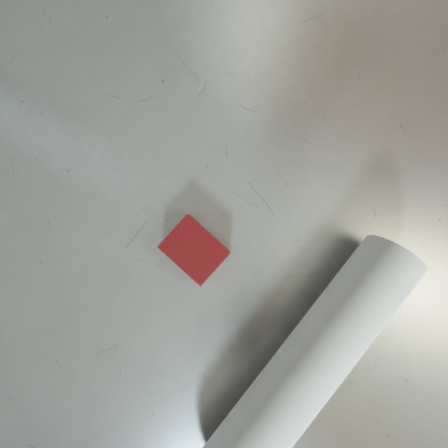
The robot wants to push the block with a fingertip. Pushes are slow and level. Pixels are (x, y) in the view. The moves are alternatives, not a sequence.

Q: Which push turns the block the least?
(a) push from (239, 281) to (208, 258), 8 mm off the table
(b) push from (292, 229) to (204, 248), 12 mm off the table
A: (a)
